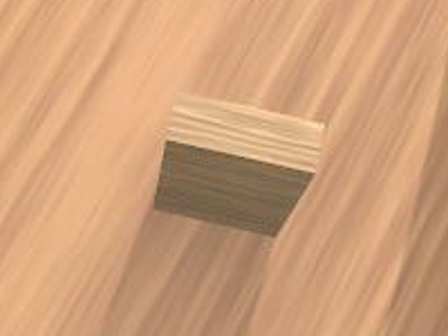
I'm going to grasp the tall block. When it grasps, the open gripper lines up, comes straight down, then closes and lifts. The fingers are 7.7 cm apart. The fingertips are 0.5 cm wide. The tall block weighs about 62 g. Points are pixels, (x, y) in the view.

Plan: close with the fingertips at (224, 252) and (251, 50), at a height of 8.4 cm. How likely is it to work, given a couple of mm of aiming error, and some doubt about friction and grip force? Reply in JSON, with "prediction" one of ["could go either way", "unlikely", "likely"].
{"prediction": "likely"}
